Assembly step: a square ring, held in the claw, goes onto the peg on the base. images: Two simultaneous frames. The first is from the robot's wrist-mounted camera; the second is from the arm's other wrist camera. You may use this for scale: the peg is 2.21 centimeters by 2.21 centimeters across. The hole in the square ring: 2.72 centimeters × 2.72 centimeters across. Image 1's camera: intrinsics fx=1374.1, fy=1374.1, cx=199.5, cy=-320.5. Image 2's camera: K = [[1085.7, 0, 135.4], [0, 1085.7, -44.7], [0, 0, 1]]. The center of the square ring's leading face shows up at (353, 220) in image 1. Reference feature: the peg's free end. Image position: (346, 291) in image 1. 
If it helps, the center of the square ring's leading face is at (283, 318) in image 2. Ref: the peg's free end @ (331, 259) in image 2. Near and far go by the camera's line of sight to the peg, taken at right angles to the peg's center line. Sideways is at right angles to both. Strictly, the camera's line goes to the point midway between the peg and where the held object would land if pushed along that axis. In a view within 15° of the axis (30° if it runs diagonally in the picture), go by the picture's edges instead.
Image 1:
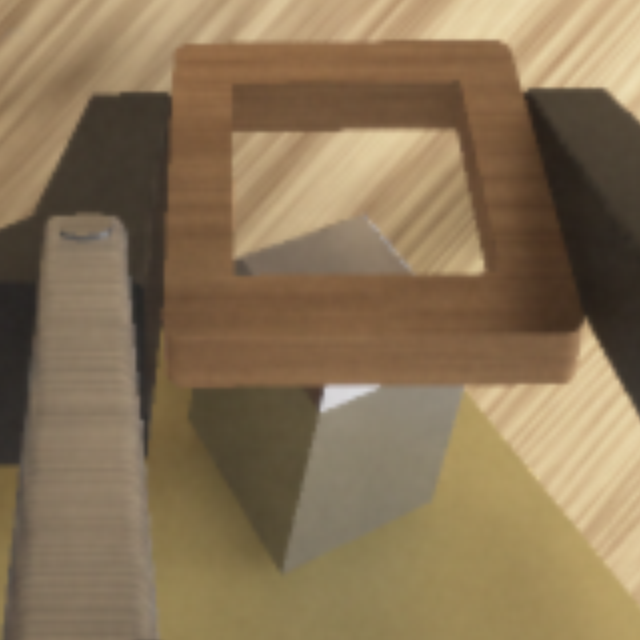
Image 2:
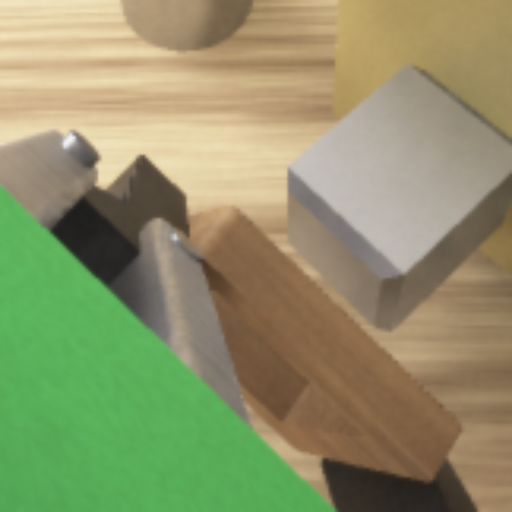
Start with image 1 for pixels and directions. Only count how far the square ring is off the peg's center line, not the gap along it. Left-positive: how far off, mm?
1.0 mm
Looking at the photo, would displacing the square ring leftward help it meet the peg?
No
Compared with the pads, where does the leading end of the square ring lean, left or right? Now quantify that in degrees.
0°
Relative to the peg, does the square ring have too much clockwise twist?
Yes.
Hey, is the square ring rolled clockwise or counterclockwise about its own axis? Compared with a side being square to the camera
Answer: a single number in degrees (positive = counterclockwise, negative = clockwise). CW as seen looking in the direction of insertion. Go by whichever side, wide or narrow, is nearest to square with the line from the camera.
6
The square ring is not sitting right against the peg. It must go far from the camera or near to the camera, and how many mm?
Far from the camera, by 1.2 mm.
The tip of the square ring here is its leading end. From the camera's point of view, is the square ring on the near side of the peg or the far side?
The near side.
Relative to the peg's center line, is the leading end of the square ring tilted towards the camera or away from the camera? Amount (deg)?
away, 7°
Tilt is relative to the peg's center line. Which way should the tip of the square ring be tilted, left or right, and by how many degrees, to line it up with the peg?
Left, 8 degrees
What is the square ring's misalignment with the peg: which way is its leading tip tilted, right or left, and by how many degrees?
Right, 8 degrees
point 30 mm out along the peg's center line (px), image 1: (395, 83)
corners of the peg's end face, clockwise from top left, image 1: (241, 258), (363, 216), (455, 325), (327, 378)
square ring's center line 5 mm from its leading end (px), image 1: (354, 189)
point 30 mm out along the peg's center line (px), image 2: (178, 400)
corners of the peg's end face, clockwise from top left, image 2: (287, 190), (381, 279), (373, 327), (287, 242)
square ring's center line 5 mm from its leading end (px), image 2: (262, 346)
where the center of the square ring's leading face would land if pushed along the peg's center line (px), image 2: (338, 266)
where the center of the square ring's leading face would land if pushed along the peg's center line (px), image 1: (336, 296)
